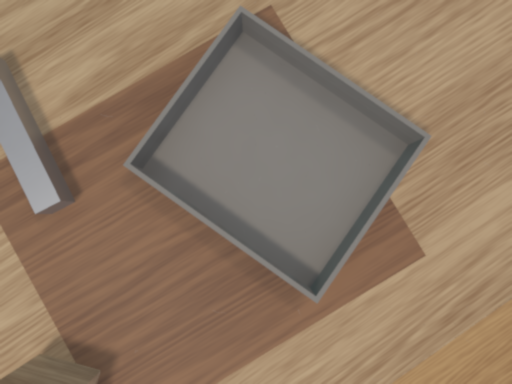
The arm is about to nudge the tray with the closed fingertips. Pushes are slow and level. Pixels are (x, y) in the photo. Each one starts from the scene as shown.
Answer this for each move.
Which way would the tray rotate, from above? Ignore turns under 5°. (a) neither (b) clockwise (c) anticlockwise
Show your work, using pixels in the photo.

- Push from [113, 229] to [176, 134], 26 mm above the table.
Center of mass: [276, 155]
Looking along the push, its line passes 78 mm left of the center of mass.
Pushing on the left turns it clockwise.
Answer: b

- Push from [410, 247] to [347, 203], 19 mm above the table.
Center of mass: [276, 155]
The line of the push goes through the center of mass.
That leaves almost no lever to turn it.
Answer: a
